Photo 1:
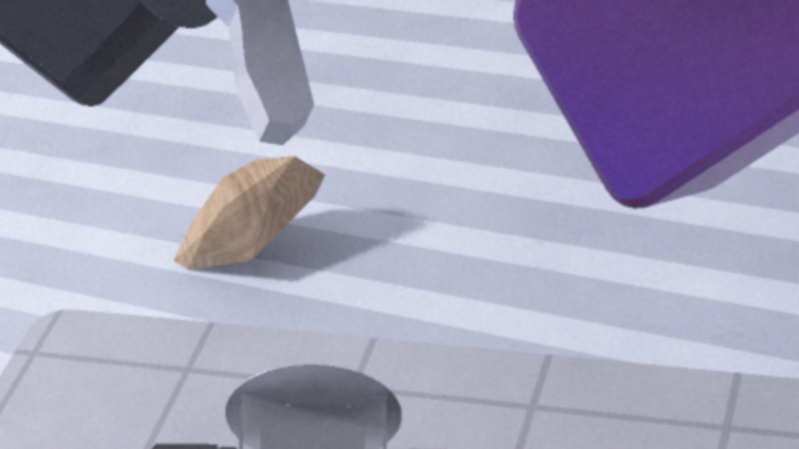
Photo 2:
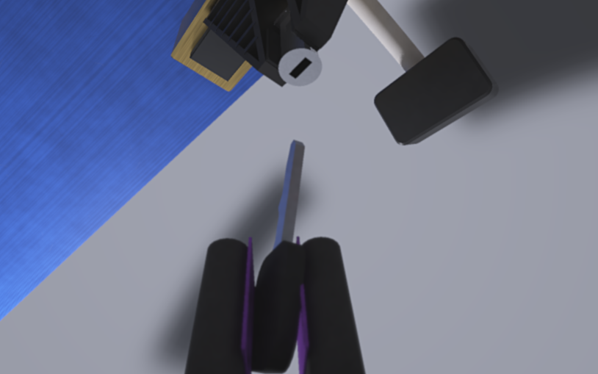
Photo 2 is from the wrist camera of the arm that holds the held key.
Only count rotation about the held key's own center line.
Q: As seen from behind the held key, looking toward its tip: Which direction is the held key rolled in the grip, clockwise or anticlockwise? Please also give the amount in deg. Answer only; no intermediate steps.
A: 17° clockwise
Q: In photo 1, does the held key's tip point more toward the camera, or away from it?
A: toward
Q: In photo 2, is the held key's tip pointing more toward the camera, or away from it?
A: away
